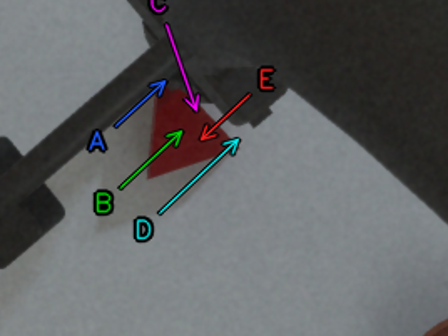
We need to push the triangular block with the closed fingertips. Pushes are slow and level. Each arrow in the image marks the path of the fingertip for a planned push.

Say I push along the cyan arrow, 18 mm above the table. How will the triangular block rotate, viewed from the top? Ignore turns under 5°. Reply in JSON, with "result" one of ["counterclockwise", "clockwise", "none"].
{"result": "counterclockwise"}
